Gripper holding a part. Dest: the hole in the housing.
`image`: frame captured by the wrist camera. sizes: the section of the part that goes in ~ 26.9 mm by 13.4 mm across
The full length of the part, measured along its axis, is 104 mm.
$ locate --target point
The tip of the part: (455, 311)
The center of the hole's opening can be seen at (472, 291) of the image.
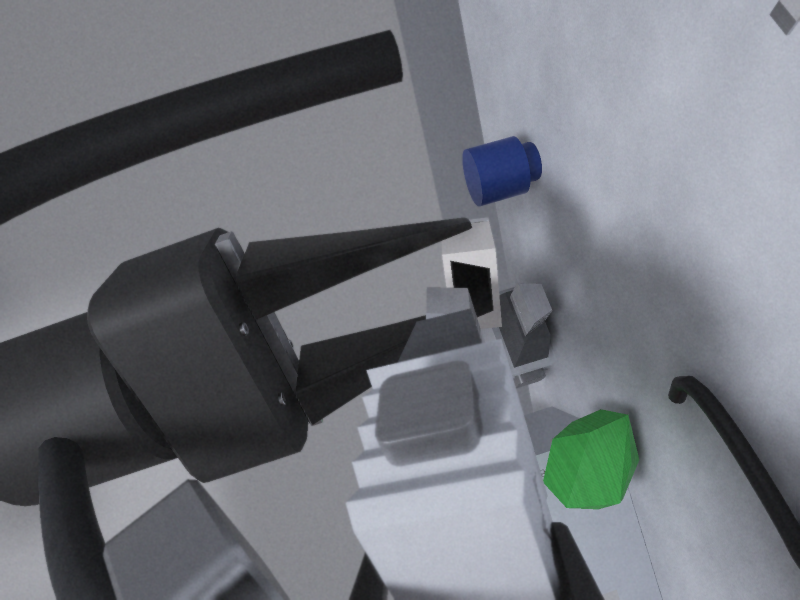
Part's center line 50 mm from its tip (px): (461, 409)
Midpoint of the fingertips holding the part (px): (469, 528)
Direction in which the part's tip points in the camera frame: [0.05, -0.54, 0.84]
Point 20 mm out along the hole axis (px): (476, 318)
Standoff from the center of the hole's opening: 10 mm
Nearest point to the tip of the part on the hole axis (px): (474, 305)
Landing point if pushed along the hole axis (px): (455, 298)

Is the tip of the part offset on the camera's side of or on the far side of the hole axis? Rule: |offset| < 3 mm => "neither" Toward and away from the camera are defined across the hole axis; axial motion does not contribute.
neither

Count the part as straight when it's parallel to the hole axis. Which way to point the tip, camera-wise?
Away from the camera.

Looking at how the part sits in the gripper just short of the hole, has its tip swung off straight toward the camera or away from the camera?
Its tip has swung 4° toward the camera.

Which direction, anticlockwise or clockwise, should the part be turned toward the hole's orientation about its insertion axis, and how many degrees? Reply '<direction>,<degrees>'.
clockwise,9

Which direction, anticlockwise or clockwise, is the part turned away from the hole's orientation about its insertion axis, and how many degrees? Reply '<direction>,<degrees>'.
anticlockwise,9
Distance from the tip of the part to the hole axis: 7 mm
